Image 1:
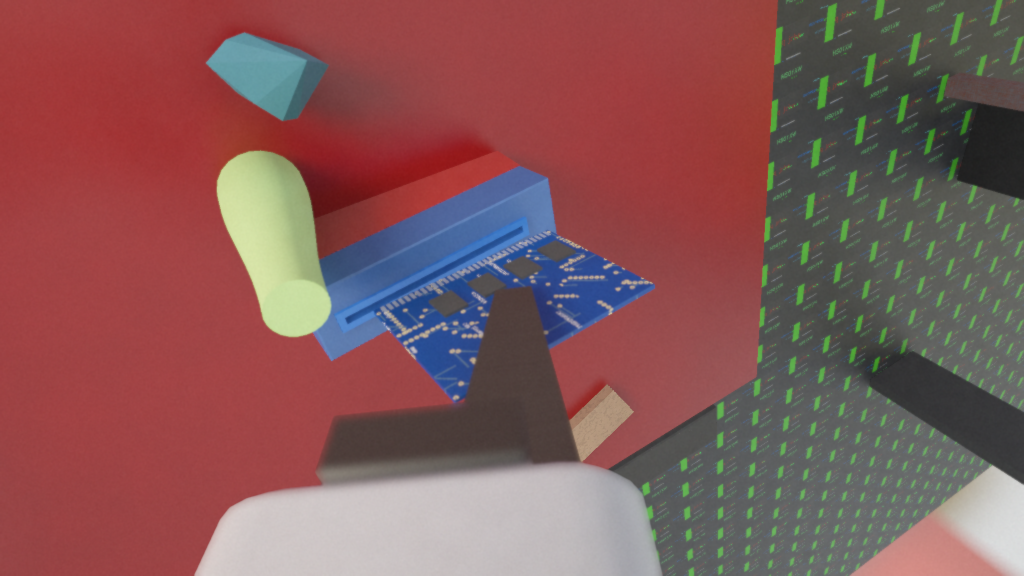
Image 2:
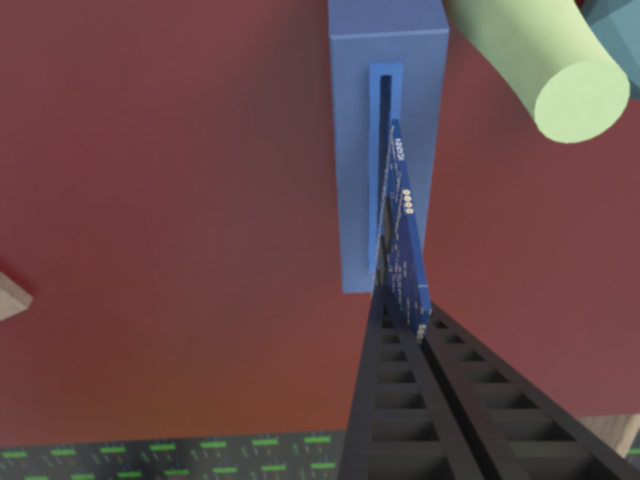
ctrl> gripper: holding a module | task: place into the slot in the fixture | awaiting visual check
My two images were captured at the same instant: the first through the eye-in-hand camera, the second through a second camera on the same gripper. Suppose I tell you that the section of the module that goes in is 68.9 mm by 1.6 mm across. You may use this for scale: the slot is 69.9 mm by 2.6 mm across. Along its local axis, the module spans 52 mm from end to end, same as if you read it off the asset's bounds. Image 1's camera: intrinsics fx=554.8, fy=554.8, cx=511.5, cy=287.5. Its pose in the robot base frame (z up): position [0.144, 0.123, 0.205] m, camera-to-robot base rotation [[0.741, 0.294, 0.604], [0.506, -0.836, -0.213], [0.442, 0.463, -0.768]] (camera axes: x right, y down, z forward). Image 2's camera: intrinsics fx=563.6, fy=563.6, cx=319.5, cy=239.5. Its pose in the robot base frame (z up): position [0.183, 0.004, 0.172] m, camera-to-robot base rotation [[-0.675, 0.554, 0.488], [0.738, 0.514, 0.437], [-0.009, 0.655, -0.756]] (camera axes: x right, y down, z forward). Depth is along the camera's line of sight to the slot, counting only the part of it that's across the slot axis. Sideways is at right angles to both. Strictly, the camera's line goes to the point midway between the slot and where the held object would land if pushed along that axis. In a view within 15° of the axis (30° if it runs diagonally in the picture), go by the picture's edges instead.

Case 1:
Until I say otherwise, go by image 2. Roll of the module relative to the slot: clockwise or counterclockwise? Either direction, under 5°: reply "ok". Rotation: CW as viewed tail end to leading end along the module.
ok

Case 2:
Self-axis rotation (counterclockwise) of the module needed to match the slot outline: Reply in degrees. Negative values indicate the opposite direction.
3

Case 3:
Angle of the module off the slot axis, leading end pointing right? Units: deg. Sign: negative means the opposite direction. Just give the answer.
-1

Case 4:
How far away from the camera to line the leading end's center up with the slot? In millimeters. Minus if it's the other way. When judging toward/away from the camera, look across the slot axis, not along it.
-7.3

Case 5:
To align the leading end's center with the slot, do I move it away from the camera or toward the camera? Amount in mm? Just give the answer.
7.3 mm toward

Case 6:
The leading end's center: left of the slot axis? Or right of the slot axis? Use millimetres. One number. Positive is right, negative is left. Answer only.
-1.0

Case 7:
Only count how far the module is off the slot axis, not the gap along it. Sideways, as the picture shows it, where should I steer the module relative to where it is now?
Further right

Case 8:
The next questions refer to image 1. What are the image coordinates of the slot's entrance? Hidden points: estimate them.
(440, 271)

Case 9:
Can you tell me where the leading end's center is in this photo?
(467, 268)

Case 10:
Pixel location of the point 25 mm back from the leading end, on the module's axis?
(508, 298)

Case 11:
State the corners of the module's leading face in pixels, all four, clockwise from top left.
(376, 308), (544, 230), (544, 234), (378, 312)

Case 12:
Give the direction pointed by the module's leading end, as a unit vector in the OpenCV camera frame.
[-0.56, -0.39, 0.73]

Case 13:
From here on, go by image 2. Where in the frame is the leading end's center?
(382, 221)

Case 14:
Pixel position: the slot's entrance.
(382, 187)

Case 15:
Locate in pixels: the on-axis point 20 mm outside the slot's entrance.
(388, 244)

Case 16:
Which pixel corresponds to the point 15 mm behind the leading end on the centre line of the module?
(387, 264)

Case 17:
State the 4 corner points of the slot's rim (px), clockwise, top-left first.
(380, 76), (392, 76), (384, 266), (375, 266)

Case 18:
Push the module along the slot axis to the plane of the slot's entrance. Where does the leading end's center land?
(380, 206)

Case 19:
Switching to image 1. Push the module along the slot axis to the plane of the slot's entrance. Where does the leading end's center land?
(459, 262)

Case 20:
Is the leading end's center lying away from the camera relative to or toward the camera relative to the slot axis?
away

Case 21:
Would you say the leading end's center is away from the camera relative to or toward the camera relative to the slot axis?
away
